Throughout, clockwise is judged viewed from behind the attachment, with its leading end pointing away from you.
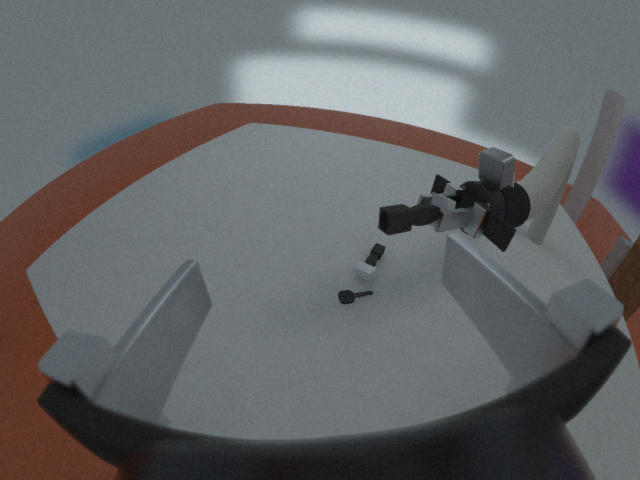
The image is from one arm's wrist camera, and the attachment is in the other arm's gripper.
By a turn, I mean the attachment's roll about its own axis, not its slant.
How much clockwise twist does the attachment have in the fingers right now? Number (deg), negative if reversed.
11
